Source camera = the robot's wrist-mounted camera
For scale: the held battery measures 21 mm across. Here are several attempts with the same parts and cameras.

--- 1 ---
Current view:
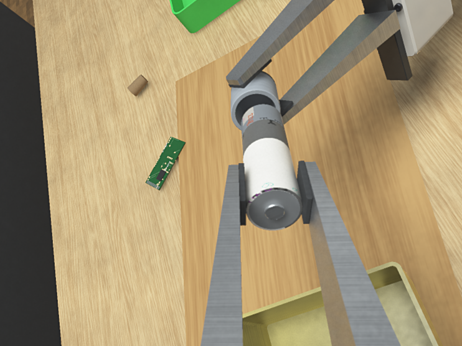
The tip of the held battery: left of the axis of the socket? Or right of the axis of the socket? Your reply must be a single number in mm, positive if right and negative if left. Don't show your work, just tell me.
3
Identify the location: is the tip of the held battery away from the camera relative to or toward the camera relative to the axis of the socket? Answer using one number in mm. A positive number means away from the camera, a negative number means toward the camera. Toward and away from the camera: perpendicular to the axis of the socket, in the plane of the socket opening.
2
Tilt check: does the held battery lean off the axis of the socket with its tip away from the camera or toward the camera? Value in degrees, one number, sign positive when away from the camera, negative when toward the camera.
3
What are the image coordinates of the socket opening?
(255, 113)

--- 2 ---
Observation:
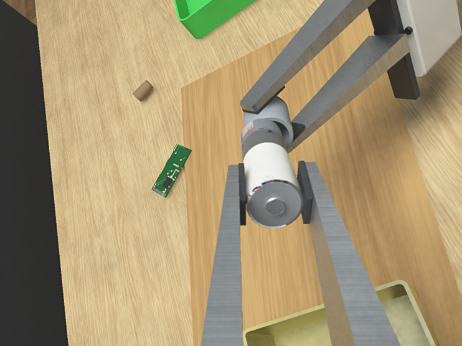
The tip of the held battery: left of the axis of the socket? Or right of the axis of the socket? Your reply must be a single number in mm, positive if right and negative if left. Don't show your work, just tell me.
-4
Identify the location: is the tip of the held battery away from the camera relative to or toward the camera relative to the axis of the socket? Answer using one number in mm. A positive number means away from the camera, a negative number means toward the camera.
-4
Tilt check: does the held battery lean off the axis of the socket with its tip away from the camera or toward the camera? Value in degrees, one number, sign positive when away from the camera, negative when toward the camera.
12
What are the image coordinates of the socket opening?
(269, 138)

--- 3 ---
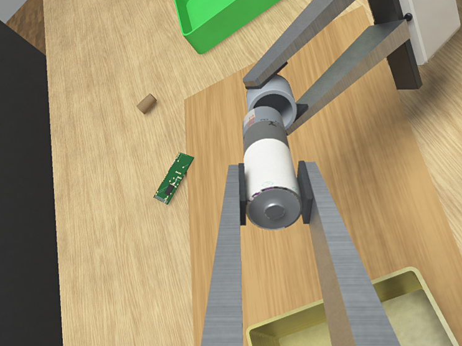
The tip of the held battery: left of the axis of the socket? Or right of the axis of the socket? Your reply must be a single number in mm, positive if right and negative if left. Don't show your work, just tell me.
-6
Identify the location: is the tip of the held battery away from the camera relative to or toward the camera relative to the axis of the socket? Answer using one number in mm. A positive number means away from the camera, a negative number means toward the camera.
0
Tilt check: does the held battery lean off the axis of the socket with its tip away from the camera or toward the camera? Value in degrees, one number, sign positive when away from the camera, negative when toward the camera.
0
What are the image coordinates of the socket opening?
(272, 113)

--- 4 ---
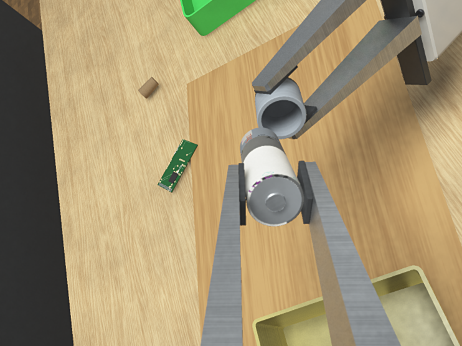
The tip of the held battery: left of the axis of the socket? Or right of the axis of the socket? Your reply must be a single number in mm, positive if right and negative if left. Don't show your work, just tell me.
-13
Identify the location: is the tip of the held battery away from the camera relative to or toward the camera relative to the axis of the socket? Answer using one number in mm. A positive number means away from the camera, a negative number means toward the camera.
7
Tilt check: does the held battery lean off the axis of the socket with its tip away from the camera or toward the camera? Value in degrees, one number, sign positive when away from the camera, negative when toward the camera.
17
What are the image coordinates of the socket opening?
(281, 118)

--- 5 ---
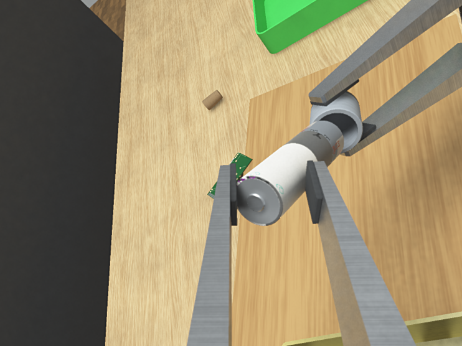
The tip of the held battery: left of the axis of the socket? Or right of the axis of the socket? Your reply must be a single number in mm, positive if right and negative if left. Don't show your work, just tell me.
-6
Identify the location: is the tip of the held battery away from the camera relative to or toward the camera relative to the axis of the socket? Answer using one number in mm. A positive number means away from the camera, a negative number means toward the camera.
1
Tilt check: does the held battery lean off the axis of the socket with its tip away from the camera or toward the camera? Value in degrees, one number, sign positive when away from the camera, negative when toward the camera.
10
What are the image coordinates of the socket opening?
(335, 132)
